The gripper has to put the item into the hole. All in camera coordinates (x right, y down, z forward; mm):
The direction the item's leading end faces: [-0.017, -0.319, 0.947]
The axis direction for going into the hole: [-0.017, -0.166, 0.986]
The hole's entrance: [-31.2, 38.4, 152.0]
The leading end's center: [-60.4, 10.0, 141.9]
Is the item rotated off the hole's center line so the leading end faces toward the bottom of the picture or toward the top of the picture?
Up

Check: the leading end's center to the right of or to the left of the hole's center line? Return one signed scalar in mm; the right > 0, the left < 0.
-29

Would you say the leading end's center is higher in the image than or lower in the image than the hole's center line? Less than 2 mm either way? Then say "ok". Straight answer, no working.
Higher
